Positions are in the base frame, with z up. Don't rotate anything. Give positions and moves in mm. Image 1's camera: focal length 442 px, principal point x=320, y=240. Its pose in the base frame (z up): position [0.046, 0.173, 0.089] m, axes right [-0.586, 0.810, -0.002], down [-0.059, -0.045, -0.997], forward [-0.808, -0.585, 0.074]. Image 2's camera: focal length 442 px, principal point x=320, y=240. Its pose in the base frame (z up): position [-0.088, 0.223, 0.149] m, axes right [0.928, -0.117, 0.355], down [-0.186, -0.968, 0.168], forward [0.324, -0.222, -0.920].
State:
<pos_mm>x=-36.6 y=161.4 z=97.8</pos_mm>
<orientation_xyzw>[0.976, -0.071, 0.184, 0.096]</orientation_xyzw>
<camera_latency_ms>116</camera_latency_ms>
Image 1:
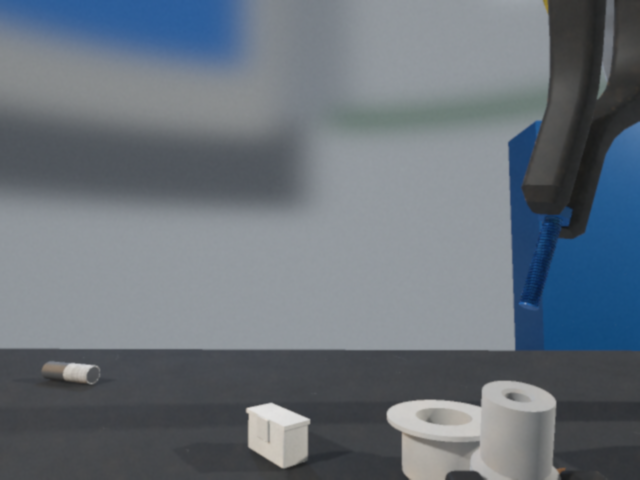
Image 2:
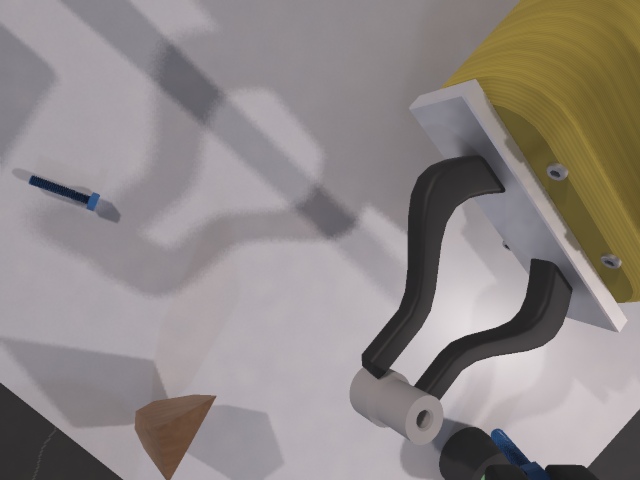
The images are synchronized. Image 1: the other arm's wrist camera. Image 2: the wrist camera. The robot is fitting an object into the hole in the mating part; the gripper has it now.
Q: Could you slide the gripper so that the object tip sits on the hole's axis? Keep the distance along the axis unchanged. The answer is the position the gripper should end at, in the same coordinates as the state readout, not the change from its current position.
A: x=-41.4 y=159.6 z=98.7
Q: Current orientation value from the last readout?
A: [0.976, -0.071, 0.184, 0.096]
